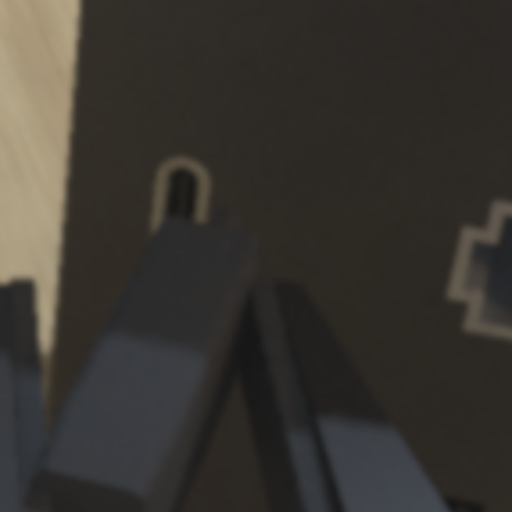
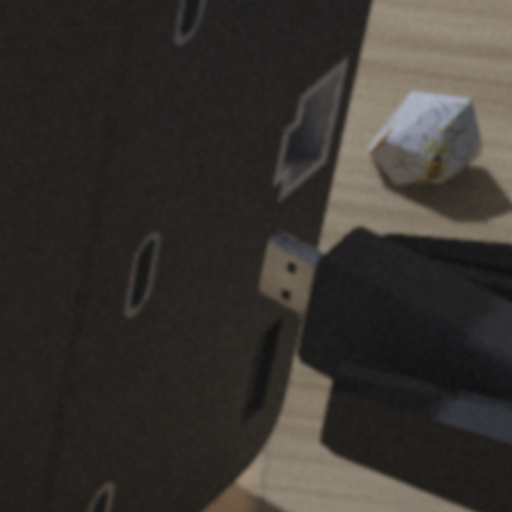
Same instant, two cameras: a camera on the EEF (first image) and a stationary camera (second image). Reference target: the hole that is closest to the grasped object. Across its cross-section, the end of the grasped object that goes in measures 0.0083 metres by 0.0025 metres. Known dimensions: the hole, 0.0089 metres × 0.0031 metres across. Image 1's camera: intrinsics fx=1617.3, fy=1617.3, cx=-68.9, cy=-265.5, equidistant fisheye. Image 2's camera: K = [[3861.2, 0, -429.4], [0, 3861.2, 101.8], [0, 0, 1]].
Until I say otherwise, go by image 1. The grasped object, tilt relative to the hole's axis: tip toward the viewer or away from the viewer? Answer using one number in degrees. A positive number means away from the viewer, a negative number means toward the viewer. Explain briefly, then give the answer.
If it were straight, the grasped object would be seen about 36° from end-on
It's seen about 36° from end-on
Its rear end leans 36 - 36 = 0°
Final answer: 0

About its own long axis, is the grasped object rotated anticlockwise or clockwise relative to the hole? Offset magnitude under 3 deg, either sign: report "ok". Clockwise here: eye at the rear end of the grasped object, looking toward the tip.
ok

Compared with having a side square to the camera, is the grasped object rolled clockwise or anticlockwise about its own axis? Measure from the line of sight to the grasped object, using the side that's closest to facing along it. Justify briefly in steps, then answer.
Across its tip, its midline runs from (210, 241) to (238, 247)
Square to the camera, that would run from (210, 239) to (237, 250)
So it's rolled about 13° anticlockwise
Final answer: Anticlockwise

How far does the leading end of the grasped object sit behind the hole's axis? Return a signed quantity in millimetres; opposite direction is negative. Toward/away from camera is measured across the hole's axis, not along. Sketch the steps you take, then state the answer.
Image 1: tip at (224, 244), hole at (180, 206)
Image 2: tip at (267, 260), hole at (142, 274)
Let g be the gap along the axis, d the offset away from image 1's camera, and s the offset to the right in image 1
s ≈ 5.1 mm
In image 1 it looks 1.4 mm out along the axis: 0.58 g + 0.81 d - 0.02 s = 1.4
In image 2 it looks 10.4 mm out along the axis: 0.94 g + 0.17 d + 0.31 s = 10.4
Solving: g = 10.4 mm, d = -5.6 mm
Final answer: -5.6
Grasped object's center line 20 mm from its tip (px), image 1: (161, 384)
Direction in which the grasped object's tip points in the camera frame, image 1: [0.39, -0.27, 0.88]
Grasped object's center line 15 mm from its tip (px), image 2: (394, 328)
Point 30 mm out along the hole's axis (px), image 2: (392, 411)
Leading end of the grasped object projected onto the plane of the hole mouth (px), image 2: (181, 214)
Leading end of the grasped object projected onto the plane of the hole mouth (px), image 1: (251, 183)
